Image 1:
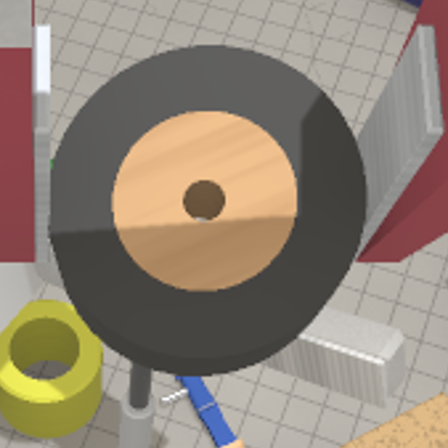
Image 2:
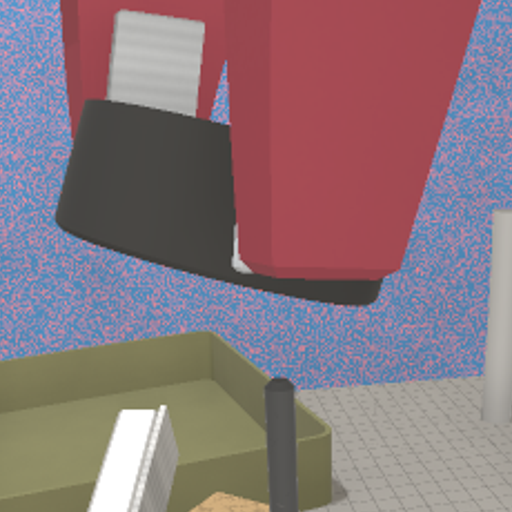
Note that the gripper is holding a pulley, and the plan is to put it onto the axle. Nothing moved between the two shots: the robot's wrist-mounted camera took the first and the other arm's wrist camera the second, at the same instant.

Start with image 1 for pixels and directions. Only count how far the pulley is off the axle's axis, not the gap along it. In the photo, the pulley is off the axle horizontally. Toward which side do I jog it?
The left side

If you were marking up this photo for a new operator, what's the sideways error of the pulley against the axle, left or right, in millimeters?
Right, 6.9 mm

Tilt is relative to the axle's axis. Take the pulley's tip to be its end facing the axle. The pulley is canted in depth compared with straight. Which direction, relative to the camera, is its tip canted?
Away from the camera

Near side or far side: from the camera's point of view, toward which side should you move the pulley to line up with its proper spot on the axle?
Near side
